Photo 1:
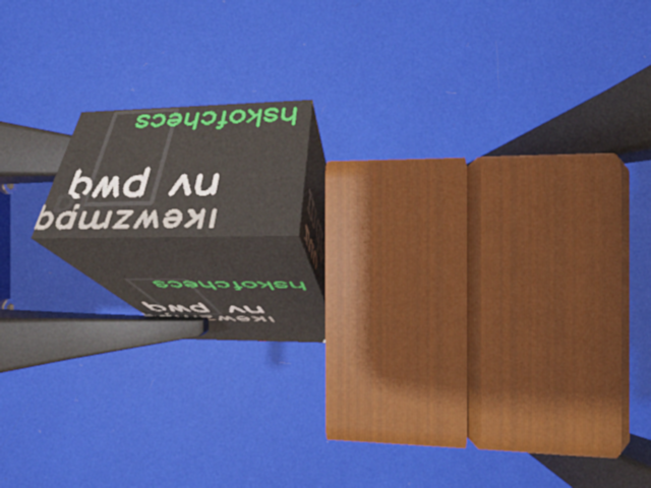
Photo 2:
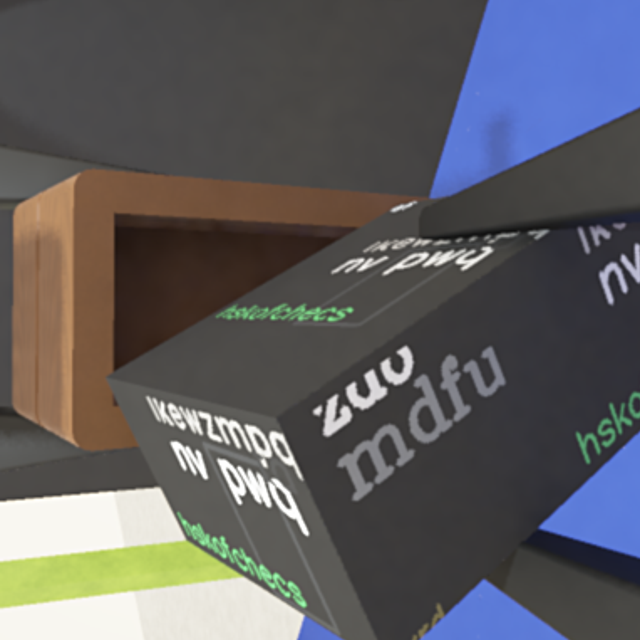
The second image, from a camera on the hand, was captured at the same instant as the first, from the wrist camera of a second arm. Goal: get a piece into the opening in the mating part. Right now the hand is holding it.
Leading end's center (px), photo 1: [329, 245]
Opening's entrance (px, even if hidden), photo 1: [350, 281]
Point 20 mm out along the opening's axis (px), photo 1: [257, 280]
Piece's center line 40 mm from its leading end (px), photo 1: [151, 246]
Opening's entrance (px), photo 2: [288, 309]
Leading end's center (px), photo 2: [300, 358]
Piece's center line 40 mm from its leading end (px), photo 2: [513, 380]
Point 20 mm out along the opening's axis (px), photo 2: [369, 310]
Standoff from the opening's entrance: 4.2 mm
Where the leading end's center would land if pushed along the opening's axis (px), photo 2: [285, 357]
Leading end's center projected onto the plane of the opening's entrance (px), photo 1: [349, 245]
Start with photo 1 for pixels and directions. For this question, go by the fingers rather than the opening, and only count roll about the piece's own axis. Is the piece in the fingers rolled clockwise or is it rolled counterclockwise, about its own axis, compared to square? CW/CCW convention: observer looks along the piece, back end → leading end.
Counterclockwise
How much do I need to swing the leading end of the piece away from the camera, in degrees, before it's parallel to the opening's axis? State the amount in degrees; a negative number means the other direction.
0.0
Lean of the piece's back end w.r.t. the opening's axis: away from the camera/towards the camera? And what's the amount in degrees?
0.0°
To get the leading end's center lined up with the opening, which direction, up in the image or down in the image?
Down
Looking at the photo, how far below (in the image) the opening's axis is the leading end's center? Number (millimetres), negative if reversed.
-7.5
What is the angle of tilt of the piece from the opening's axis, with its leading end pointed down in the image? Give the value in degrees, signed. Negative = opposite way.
-0.4
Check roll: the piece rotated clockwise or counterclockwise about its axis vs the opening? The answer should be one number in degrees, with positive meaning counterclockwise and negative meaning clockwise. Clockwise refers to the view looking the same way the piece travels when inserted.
27.3
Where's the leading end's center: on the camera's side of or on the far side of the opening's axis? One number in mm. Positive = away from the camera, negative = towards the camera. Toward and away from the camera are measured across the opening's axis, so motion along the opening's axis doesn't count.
-0.8
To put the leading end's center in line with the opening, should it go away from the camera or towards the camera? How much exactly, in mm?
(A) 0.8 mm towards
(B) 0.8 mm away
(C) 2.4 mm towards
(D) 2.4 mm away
B
